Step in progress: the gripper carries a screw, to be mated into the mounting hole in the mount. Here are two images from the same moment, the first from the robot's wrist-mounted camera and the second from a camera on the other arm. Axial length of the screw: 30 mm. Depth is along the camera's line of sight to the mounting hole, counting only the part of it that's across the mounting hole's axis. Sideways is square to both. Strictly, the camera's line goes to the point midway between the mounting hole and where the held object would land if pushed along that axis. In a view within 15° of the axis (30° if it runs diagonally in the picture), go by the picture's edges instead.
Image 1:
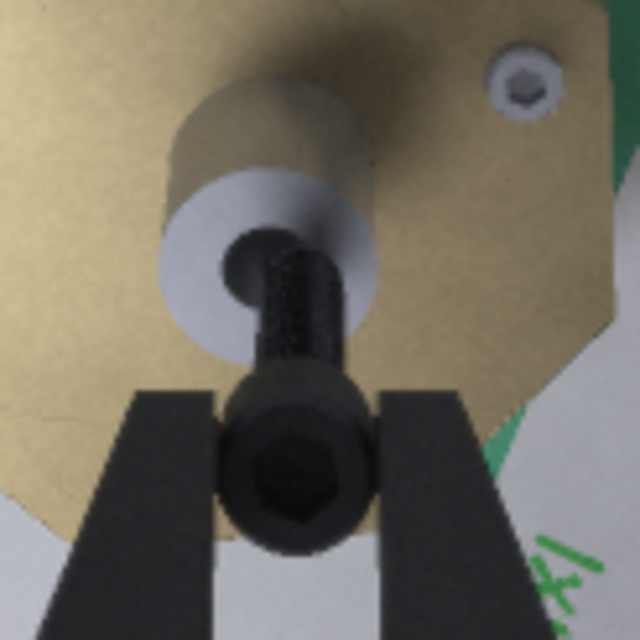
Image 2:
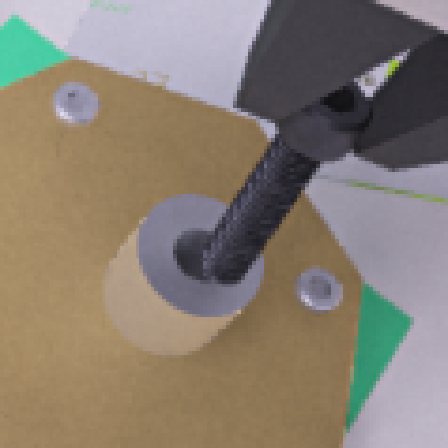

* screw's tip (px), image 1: (302, 287)
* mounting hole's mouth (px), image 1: (268, 269)
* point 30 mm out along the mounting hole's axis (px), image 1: (258, 580)
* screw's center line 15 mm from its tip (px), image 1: (299, 372)
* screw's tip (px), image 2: (221, 266)
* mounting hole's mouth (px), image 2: (200, 255)
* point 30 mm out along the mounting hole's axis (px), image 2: (306, 137)
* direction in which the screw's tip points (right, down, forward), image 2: [-0.46, 0.63, 0.63]
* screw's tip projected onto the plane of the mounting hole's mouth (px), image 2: (218, 268)
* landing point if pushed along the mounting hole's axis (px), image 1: (302, 280)
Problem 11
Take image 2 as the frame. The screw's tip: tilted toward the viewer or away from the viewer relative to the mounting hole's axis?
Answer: toward
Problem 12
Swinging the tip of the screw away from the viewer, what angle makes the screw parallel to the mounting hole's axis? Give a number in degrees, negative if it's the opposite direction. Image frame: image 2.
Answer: +12.6
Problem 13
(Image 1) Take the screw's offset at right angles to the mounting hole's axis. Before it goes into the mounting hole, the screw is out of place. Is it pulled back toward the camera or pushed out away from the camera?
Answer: Pushed out
